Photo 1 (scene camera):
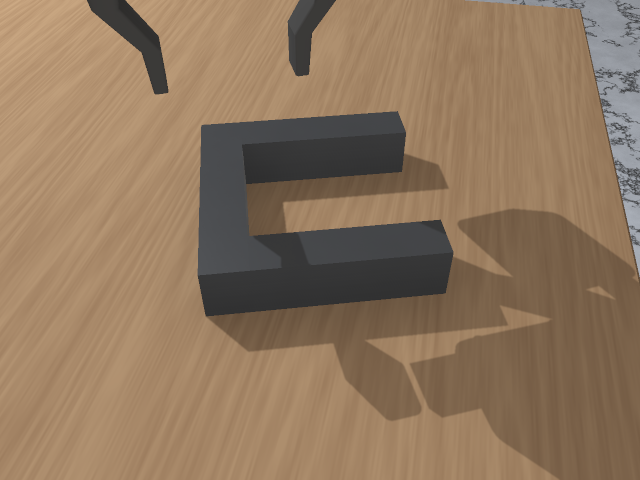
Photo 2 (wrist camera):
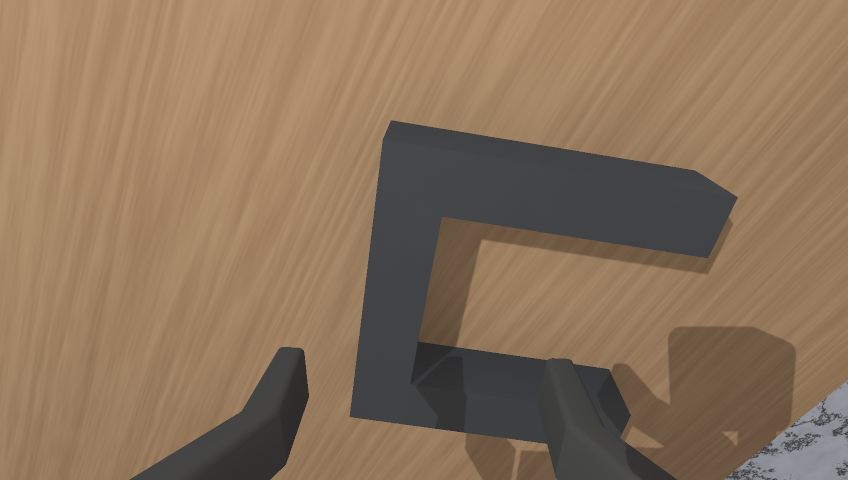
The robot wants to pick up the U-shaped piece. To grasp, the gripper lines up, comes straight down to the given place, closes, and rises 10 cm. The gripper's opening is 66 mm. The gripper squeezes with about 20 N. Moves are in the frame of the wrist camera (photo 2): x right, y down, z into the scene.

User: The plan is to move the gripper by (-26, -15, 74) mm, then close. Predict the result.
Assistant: It's held firmly, and lifts cleanly.

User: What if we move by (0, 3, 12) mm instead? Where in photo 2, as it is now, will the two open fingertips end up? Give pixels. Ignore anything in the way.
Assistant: (316, 372) and (532, 381)
